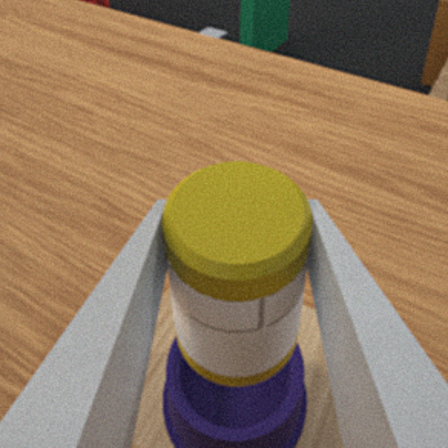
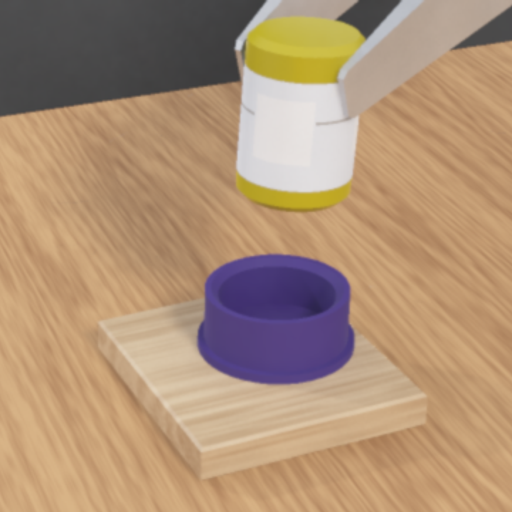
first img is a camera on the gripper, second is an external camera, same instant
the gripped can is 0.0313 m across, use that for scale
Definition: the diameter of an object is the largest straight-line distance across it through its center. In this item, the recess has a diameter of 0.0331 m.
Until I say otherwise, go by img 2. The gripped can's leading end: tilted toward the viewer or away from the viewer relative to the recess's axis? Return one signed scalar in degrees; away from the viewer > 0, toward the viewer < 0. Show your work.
If it were straight, the gripped can would be seen about 65° from end-on
It's seen about 68° from end-on
Its top leans 68 - 65 = 3° away from the viewer, so its leading end points toward the viewer
Answer: -3
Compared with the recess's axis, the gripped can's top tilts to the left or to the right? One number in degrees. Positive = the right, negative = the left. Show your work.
Leading end at [292, 192]
30 mm back along its center line: [302, 87]
If it were straight, that would be at [296, 89]
The difference has a component of 6.0 px to the right
At about 3.81 px/mm, that's 6.0 / 3.81 = 1.6 mm
Its top leans asin(1.6 / 30) = 3° that way, so its leading end points to the left
Answer: +3
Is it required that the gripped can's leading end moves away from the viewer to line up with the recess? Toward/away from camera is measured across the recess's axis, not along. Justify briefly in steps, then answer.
Img 2: leading end at [292, 192], recess at [277, 287]
Img 1: leading end at [237, 326], recess at [235, 364]
Let g be the gap along the axis, d the offset away from img 2's camera, and s the offset to the right in img 2
s ≈ 3.2 mm
In img 2 it looks 26.0 mm out along the axis: 0.88 g + 0.48 d = 26.0
In img 1 it looks 8.6 mm out along the axis: 0.51 g - 0.69 d - 0.51 s = 8.6
Solving: g = 26.8 mm, d = 5.0 mm
Answer: No
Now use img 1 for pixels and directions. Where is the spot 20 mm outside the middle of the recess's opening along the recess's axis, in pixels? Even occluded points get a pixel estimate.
[235, 322]
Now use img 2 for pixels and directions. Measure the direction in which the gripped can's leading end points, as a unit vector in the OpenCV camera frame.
[-0.02, 0.87, 0.50]
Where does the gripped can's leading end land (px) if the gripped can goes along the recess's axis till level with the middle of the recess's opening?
[288, 279]
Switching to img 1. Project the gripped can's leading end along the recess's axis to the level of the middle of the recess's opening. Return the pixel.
[236, 384]
